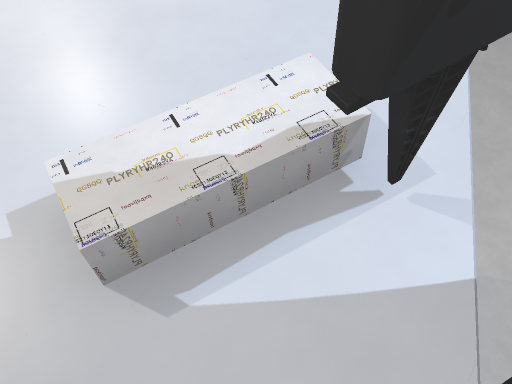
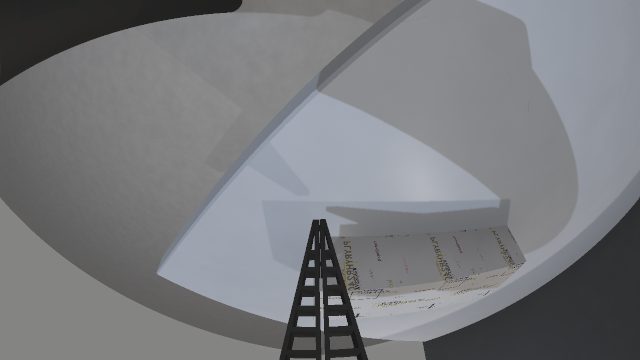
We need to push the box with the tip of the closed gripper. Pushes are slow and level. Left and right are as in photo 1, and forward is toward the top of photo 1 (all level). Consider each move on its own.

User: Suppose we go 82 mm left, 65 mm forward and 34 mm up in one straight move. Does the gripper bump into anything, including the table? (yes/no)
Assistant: yes

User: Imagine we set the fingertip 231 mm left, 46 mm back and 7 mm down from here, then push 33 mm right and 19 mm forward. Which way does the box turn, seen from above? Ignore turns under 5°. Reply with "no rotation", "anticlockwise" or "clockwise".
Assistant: no rotation

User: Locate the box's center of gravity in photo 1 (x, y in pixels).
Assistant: (215, 159)

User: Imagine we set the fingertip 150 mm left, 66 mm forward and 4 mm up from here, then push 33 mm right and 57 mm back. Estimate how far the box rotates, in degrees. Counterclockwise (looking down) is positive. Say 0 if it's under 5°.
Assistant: 0

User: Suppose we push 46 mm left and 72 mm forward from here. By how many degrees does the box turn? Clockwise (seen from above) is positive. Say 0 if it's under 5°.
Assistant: -22

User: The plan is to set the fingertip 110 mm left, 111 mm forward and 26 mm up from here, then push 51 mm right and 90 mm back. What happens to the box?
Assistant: It slides, and turns clockwise by about 30° (seen from above).

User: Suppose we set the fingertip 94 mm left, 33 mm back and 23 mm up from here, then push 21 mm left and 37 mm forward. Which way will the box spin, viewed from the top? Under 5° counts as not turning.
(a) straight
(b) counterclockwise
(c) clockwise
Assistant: a

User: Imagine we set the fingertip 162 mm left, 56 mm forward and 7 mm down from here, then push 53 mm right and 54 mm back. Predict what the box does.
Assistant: It slides along with almost no turn.

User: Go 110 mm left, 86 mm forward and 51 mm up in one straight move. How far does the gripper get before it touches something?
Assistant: About 36 mm

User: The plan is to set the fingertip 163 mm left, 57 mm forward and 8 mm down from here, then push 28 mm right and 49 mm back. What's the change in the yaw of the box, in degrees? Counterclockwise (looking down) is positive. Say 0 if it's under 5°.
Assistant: 12

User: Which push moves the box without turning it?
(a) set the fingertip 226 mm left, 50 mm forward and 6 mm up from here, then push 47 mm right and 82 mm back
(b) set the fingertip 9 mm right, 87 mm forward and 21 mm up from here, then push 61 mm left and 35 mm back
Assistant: (b)

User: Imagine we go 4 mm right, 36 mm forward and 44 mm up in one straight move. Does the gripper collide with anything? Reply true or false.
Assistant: false

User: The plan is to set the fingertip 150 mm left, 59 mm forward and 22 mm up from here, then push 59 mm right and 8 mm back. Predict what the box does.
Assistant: It slides, and turns clockwise by about 10° (seen from above).

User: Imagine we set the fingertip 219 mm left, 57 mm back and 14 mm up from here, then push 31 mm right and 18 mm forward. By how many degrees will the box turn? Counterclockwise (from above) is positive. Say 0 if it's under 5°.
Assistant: 0
